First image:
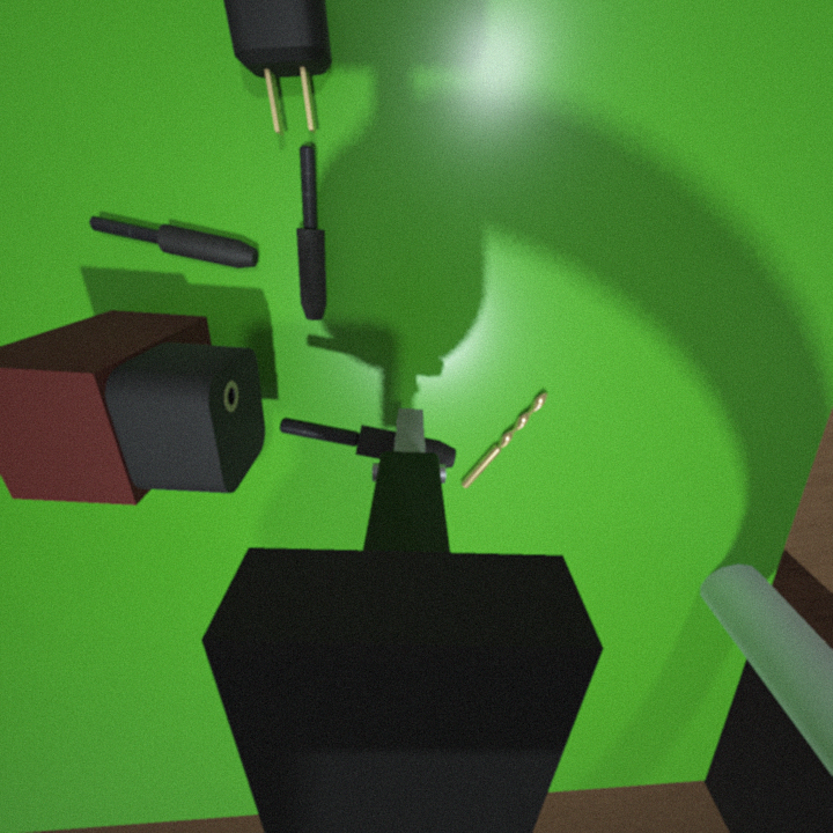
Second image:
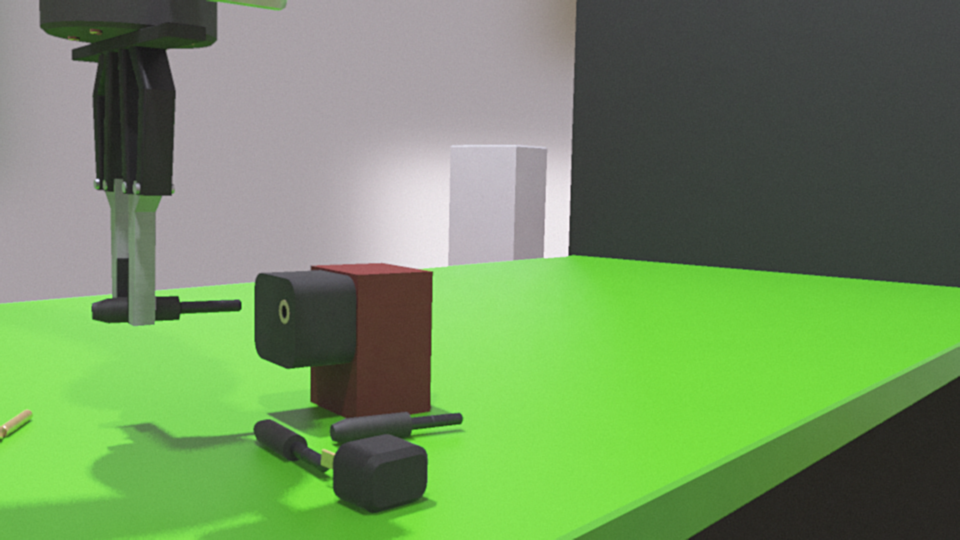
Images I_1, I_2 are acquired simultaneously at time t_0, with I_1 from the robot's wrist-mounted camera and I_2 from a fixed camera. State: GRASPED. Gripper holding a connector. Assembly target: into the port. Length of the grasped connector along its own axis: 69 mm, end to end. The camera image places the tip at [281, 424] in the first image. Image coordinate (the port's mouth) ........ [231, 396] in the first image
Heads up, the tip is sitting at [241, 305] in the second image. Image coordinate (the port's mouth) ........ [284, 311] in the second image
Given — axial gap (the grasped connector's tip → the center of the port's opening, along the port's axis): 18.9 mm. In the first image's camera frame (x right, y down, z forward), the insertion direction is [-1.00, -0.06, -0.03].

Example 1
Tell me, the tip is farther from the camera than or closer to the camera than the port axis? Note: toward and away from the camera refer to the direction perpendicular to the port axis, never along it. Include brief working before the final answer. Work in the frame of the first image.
The first image: tip at [281, 424], port at [231, 396]
The second image: tip at [241, 305], port at [284, 311]
Let g be the gap along the axis, d the offset away from the first image's camera, and s the offset downward in the first image
s ≈ 9.6 mm
In the first image it looks 17.8 mm out along the axis: 0.92 g + 0.4 d - 0.01 s = 17.8
In the second image it looks -4.7 mm across the axis (down is positive): 0.8 d - 0.6 s = -4.7
Solving: g = 18.9 mm, d = 1.3 mm
Answer: Farther

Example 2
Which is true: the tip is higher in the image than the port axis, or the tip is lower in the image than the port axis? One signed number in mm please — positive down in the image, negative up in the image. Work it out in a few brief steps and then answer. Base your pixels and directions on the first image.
Tip at [281, 424], port at [231, 396]
Gap along the axis ≈ 18.9 mm
Pushed straight in, it lands at [231, 421]
Its miss has a component of 25.3 px down in the image
Scale that way ≈ 2.62 px/mm
Offset = 25.3 / 2.62 = 9.7 mm
Answer: 9.7

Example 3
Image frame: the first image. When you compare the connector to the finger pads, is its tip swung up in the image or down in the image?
Up

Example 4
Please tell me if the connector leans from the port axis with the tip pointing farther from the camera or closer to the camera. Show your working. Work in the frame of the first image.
If it were straight, the connector would be seen about 73° from end-on
It's seen about 78° from end-on
Its rear end leans 78 - 73 = 5° farther from the camera, so its tip points closer to the camera
Answer: Closer
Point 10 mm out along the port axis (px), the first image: [258, 397]
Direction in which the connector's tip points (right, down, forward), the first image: [-0.97, -0.20, -0.10]
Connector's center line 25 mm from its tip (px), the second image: [189, 307]
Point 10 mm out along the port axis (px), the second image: [265, 313]
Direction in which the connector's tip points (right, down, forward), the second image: [0.89, -0.02, 0.46]
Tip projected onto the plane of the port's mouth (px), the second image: [276, 303]
